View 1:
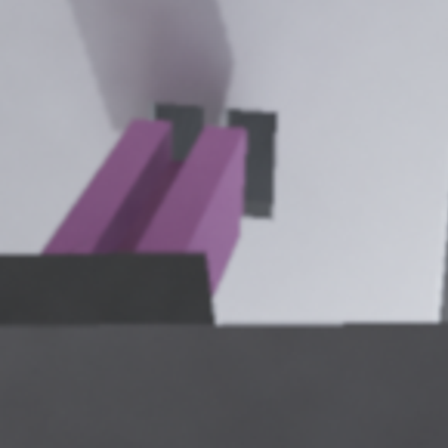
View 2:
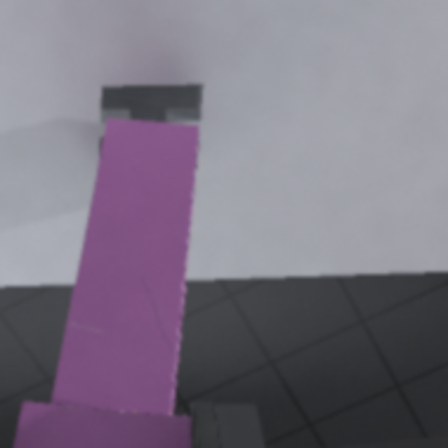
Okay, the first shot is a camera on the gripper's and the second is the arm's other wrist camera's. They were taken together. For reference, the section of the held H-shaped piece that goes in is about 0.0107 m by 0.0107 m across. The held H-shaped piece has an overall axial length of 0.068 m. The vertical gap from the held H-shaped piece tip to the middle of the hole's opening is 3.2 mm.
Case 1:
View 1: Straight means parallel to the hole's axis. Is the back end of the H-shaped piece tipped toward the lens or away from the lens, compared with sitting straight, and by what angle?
Toward the lens, 10.5°

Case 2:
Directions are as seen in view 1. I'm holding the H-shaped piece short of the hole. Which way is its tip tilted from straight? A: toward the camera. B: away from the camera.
B

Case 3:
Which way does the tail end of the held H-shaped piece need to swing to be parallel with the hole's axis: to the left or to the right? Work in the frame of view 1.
Right

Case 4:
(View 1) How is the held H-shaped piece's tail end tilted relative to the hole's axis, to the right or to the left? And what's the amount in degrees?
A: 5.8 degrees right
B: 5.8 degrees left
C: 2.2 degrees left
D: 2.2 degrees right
B
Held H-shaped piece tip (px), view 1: (187, 176)
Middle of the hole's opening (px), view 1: (212, 162)
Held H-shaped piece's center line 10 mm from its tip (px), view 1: (166, 214)
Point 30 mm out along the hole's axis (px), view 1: (171, 351)
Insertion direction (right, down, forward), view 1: [0.15, -0.47, 0.87]
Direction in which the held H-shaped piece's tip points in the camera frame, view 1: [0.21, -0.28, 0.94]
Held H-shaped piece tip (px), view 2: (151, 158)
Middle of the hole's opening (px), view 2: (150, 129)
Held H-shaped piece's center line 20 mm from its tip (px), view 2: (135, 267)
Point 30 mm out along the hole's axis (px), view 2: (184, 281)
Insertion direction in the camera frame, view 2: [-0.11, -0.56, 0.82]
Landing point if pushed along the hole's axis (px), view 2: (148, 143)
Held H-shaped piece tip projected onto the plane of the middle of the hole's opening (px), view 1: (191, 159)
